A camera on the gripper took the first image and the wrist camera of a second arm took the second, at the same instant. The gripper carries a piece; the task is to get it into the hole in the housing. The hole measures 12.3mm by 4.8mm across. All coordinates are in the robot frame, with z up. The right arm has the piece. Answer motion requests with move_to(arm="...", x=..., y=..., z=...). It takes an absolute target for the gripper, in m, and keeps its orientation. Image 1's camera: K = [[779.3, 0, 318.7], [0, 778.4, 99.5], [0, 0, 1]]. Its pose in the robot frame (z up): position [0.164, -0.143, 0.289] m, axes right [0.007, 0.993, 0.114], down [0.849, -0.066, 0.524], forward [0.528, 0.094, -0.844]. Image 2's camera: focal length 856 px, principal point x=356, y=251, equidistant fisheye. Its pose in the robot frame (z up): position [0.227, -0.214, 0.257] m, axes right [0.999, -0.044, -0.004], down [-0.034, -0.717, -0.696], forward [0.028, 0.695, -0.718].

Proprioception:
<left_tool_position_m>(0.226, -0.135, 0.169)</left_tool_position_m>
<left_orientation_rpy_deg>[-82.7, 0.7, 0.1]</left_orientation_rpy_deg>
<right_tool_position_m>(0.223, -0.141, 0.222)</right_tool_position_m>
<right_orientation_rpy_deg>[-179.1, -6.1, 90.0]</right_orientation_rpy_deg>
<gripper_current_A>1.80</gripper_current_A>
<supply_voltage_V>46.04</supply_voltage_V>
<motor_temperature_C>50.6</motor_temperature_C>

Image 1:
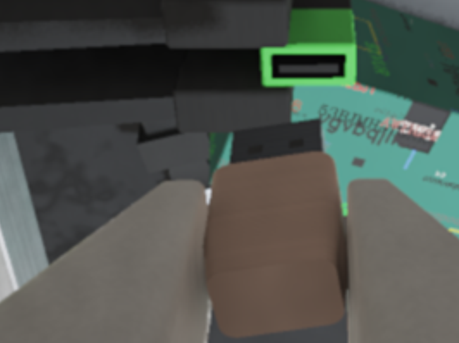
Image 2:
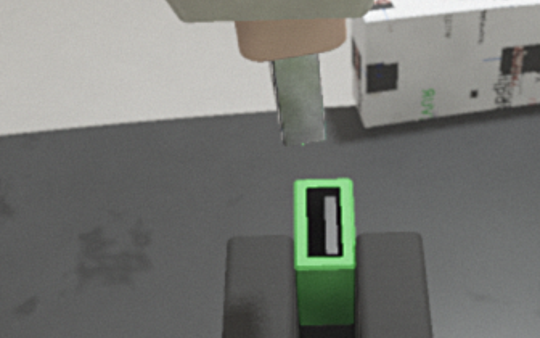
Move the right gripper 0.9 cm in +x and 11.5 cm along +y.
move_to(arm="right", x=0.232, y=-0.026, z=0.222)

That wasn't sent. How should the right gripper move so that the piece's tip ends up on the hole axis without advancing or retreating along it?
move_to(arm="right", x=0.226, y=-0.137, z=0.222)
